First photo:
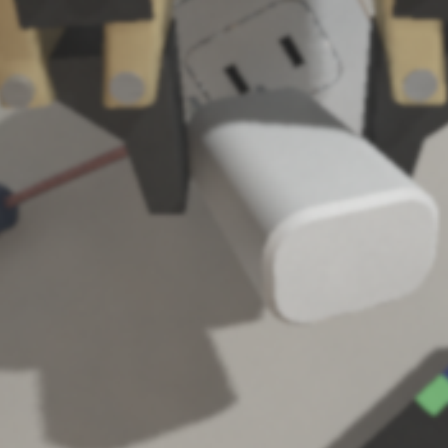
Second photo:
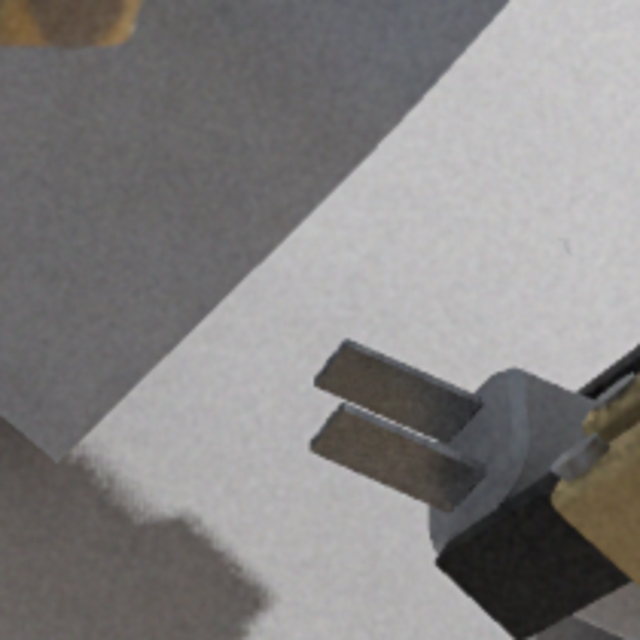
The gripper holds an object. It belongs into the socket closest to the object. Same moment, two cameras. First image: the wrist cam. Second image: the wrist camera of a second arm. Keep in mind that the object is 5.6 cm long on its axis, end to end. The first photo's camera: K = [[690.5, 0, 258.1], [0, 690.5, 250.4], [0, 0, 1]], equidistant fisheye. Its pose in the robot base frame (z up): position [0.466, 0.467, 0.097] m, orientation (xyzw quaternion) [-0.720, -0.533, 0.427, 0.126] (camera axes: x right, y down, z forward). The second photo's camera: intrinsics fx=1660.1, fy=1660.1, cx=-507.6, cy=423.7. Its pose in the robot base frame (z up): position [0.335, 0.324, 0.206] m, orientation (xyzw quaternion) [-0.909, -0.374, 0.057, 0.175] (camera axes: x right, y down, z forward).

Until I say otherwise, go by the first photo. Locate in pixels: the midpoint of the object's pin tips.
[225, 106]
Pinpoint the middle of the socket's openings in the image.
[264, 65]
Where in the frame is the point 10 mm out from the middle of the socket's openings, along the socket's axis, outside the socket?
[268, 88]
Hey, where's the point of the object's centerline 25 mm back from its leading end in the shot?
[271, 159]
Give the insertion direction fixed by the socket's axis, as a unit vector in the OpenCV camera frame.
[-0.07, -0.66, 0.75]
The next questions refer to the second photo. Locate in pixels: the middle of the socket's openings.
[237, 273]
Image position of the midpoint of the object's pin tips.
[325, 392]
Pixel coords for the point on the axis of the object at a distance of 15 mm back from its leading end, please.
[460, 452]
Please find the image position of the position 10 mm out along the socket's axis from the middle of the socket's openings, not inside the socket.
[310, 329]
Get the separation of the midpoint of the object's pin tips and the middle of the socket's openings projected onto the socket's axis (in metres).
0.0151 m
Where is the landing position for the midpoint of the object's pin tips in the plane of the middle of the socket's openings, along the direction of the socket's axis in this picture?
[211, 302]
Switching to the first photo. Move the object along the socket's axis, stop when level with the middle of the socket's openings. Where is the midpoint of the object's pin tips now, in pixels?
[223, 69]
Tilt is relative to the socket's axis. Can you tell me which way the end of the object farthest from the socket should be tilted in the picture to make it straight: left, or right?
Left
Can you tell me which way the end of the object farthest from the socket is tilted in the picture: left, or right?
Right
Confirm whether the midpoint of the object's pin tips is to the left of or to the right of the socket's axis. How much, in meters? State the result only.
Left, 0.0083 m
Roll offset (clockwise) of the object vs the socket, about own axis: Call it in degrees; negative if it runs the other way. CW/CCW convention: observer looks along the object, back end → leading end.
27
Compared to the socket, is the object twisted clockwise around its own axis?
Yes
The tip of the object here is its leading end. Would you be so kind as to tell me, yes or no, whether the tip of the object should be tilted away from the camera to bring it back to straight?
No
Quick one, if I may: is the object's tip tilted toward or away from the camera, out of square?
Away
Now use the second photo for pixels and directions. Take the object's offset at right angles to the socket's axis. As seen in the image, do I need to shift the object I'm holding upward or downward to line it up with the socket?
upward
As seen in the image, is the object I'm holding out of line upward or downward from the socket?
downward
